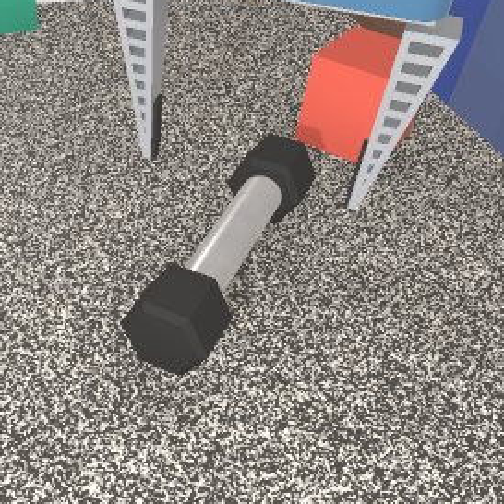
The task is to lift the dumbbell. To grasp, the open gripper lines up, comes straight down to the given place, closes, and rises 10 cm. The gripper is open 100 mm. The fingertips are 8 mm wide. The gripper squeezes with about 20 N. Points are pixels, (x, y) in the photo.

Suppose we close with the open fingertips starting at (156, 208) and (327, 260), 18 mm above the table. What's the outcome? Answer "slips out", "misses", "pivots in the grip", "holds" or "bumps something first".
holds
